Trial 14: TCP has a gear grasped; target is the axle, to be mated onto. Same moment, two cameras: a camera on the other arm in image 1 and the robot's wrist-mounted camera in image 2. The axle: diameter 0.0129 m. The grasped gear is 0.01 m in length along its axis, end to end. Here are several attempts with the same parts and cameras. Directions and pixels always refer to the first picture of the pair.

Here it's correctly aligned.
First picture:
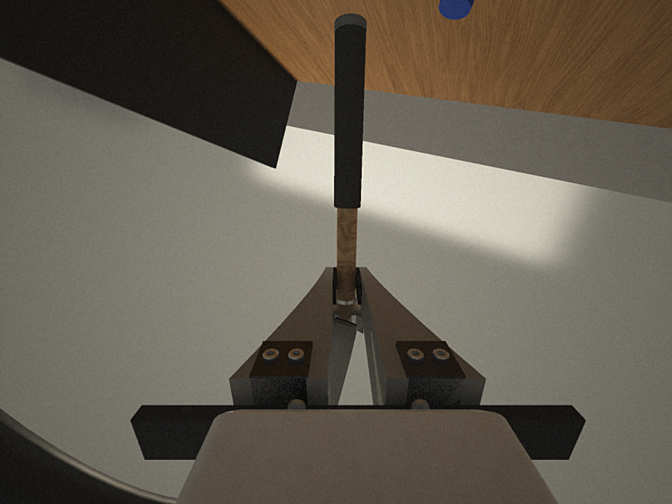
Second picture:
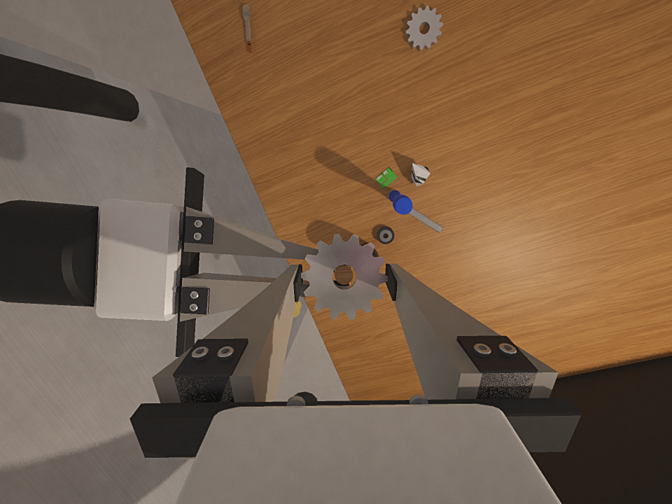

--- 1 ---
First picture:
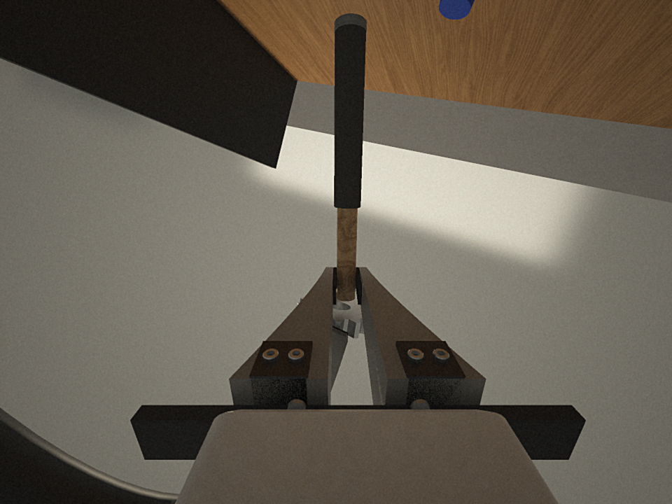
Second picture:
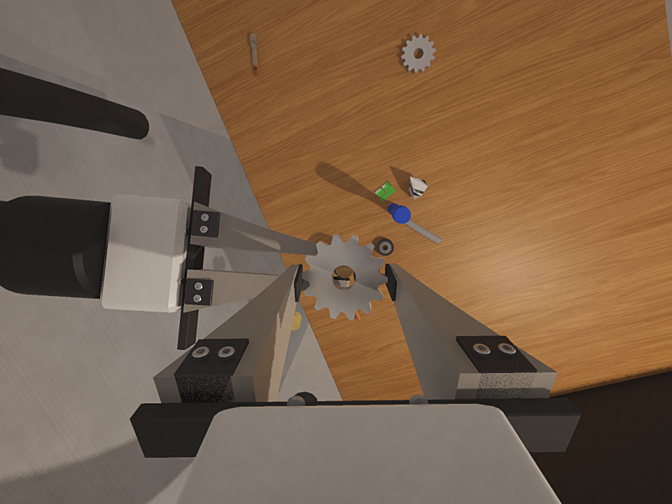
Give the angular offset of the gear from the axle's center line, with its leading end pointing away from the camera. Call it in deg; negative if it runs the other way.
7
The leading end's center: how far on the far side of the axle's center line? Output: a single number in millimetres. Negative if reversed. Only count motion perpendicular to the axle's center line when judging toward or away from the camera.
0.5
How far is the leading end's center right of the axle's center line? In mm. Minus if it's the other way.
-4.5
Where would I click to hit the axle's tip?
(345, 297)
